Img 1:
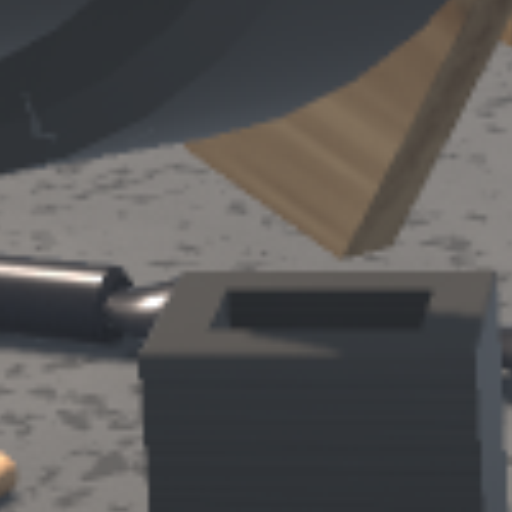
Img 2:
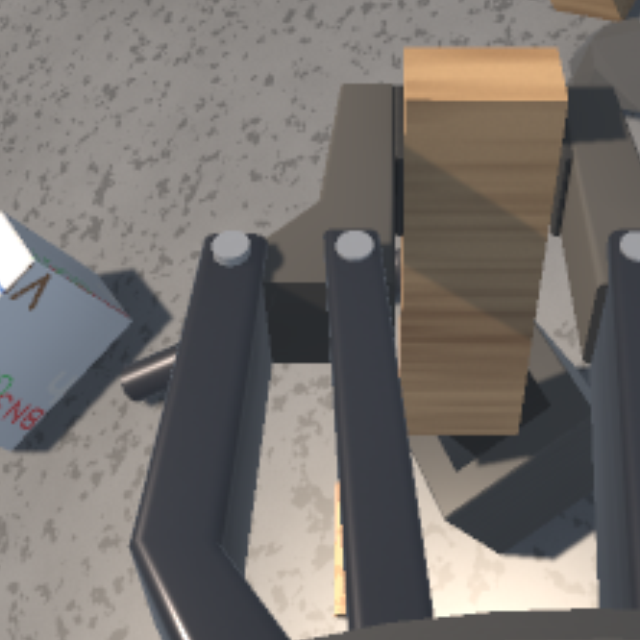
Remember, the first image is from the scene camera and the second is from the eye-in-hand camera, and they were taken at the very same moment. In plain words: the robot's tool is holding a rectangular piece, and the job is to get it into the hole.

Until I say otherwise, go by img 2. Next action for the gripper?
Swing the rectangular piece's tail end 26° left and 13° toward the bottom of the picture, pivoting on its tip. Roll it 23° counterclockwise, as seen from its tail end. Shift the rectangular piece 1 mm right and 3 mm toward the top of the picture. Then push it straight in.
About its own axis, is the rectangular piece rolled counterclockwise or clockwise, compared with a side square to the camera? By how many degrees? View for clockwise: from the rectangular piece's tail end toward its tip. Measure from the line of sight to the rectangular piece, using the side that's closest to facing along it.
7° counterclockwise
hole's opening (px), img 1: x=321, y=309
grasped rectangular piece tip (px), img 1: x=287, y=197
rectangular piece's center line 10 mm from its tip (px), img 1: x=327, y=118
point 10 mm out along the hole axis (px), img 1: x=316, y=221
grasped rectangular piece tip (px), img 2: x=457, y=408
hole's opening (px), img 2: x=488, y=413
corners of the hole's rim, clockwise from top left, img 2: x=429, y=420, x=520, y=356, x=551, y=406, x=456, y=472
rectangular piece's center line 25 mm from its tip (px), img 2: x=463, y=326
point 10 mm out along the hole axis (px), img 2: x=469, y=396
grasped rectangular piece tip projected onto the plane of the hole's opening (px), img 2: x=483, y=430
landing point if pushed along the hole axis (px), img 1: x=294, y=316
